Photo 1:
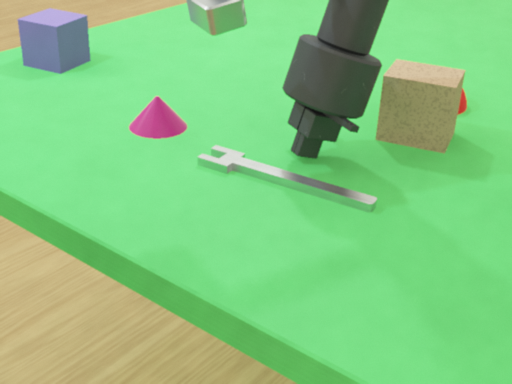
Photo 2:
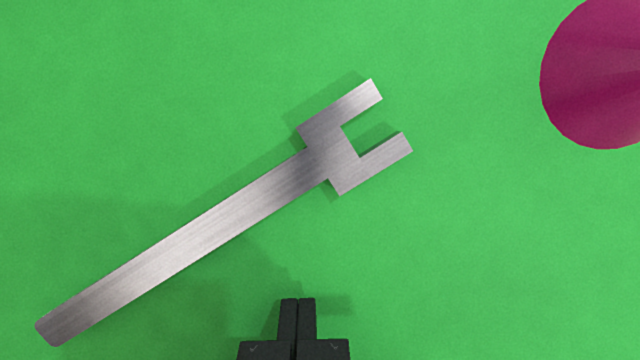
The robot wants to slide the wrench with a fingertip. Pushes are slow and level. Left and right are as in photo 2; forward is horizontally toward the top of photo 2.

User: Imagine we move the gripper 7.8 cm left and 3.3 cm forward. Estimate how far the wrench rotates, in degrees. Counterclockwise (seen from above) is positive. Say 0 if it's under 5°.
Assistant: -22

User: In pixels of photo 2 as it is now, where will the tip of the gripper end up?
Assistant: (99, 239)

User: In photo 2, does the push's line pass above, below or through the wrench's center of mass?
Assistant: Below it
